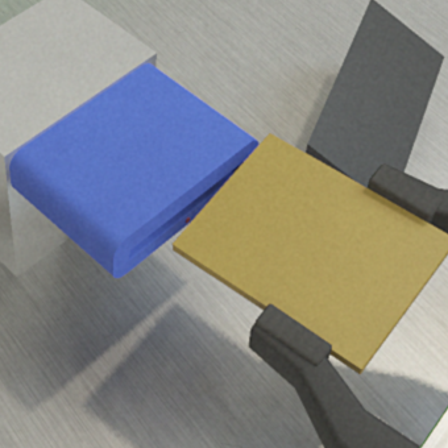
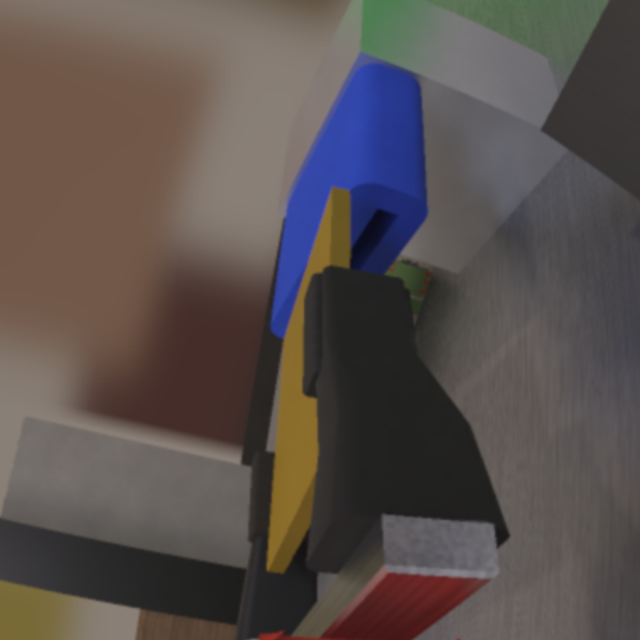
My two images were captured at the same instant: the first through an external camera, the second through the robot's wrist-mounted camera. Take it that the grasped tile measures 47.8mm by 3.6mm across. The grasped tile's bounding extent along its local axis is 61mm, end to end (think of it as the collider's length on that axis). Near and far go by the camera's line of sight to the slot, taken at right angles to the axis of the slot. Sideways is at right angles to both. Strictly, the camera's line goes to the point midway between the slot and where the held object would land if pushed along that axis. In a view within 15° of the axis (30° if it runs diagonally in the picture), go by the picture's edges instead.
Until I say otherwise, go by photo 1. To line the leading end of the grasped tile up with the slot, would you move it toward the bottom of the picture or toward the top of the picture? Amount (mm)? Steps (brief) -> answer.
Leading end at [222, 189], slot at [188, 209]
Gap along the axis ≈ 6.5 mm
Pushed straight in, it lands at [205, 177]
Its miss has a component of 36.1 px toward the top of the picture
Scale that way ≈ 3.37 px/mm
Offset = 36.1 / 3.37 = 10.7 mm
Answer: 10.7 mm down
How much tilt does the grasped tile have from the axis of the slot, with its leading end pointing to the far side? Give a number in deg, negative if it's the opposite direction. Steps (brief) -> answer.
If it were straight, the grasped tile would be seen about 68° from end-on
It's seen about 71° from end-on
Its tail end leans 71 - 68 = 3° to the far side, so its leading end points to the near side
Answer: -3
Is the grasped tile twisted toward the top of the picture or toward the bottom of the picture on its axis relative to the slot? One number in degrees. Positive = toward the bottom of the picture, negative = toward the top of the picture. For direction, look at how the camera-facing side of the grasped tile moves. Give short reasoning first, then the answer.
Across its leading end, its midline runs from [171, 246] to [269, 136]
Matched to the slot, that would run from [171, 240] to [268, 142]
So it's rolled about 8° toward the bottom of the picture
Answer: 8
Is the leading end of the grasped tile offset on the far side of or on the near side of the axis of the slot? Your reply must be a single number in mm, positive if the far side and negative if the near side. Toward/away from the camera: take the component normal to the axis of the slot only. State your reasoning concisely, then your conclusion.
Photo 1: leading end at [222, 189], slot at [188, 209]
Photo 2: leading end at [313, 270], slot at [343, 277]
Let g be the gap along the axis, d the offset away from photo 1's camera, and s the offset downward in photo 1
s ≈ -10.7 mm
In photo 1 it looks 4.1 mm out along the axis: 0.92 g + 0.39 d + 0.01 s = 4.1
In photo 2 it looks -6.8 mm across the axis (right is positive): 0.98 d + 0.21 s = -6.8
Solving: g = 6.5 mm, d = -4.6 mm
Answer: -4.6
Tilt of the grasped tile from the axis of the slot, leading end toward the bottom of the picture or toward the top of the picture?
down
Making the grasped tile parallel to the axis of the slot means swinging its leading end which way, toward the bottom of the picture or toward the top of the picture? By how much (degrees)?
6° up
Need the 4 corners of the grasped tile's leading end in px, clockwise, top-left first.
[269, 132], [269, 139], [172, 249], [171, 243]
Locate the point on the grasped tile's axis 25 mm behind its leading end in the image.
[294, 234]
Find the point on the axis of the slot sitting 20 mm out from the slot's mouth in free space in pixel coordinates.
[238, 249]
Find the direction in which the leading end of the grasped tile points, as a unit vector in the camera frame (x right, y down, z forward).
[-0.75, -0.48, 0.46]
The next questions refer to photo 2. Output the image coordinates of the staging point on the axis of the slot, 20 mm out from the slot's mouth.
[339, 346]
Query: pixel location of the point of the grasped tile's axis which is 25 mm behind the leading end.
[308, 357]
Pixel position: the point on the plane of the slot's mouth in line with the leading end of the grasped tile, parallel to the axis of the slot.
[315, 249]
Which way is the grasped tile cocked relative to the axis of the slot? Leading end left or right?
left
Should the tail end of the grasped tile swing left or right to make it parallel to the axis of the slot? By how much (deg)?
2° left
